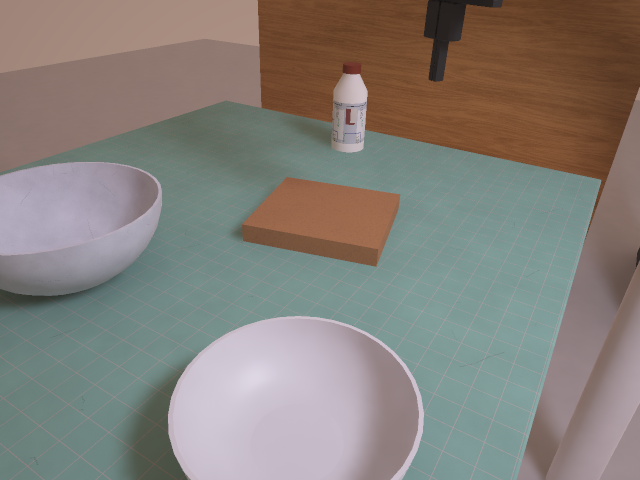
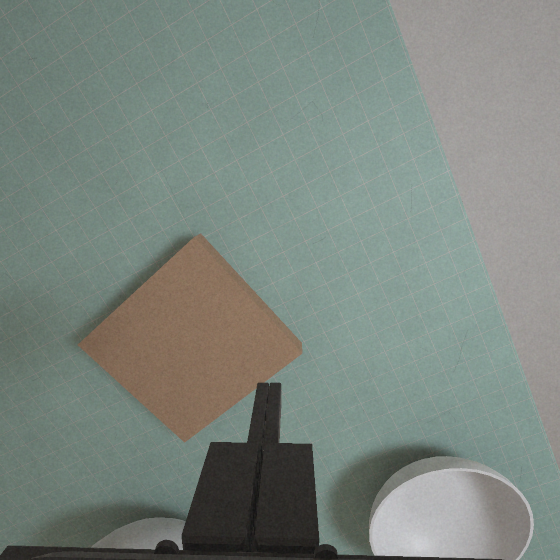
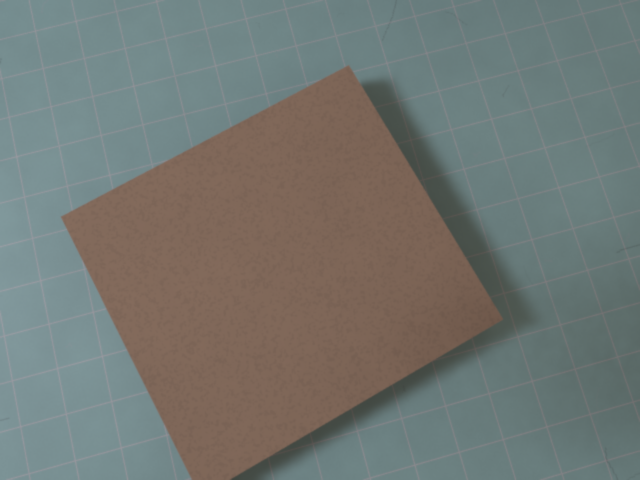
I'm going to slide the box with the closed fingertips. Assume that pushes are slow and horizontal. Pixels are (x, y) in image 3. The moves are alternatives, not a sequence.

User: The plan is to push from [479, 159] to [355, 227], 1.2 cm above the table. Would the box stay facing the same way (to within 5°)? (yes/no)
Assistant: yes

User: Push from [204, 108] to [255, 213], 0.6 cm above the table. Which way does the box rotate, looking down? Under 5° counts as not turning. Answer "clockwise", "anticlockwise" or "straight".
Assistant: straight

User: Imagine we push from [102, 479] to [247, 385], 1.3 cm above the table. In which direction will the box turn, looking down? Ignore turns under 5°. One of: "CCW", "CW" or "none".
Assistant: CCW

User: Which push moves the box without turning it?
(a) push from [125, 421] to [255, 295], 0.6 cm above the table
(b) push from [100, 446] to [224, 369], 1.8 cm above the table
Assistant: (a)

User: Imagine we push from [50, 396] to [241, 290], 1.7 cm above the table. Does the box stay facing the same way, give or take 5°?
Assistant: Yes.

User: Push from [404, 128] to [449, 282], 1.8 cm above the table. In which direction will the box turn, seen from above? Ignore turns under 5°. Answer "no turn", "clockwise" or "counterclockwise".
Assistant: clockwise

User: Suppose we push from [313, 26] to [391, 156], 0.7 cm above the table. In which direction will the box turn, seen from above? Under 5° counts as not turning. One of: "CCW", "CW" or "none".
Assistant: CW

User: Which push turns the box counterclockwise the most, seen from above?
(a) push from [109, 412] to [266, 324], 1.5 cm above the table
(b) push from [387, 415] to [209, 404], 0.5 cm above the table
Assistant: (a)

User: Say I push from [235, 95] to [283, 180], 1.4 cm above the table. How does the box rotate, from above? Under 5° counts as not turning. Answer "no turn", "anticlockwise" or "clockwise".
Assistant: clockwise

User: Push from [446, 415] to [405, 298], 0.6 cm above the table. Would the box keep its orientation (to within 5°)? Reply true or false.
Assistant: false

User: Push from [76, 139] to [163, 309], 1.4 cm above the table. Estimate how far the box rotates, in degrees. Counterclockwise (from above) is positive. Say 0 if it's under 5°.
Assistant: 26
